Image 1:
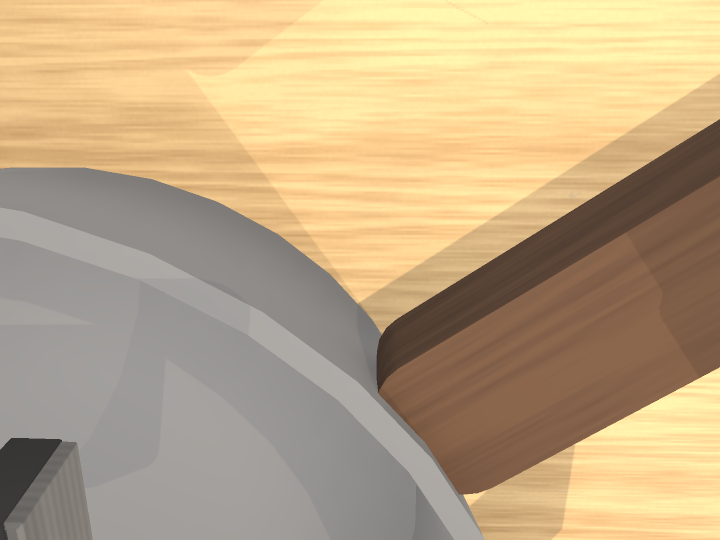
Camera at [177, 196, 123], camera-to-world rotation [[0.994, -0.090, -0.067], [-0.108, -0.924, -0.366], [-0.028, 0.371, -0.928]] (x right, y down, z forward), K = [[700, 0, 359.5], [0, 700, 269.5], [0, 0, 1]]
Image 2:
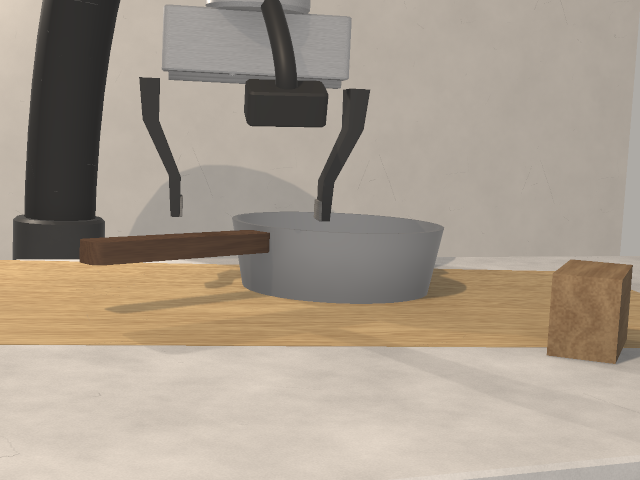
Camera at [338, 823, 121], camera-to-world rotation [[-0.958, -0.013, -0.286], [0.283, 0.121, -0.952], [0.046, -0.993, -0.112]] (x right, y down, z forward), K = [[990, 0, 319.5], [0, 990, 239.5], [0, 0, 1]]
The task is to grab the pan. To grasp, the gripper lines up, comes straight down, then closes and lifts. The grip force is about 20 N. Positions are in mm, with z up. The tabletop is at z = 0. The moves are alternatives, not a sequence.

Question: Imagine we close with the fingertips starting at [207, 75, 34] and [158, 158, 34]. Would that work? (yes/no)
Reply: no

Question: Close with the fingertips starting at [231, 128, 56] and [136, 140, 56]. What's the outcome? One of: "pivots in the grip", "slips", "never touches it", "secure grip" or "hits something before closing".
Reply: never touches it
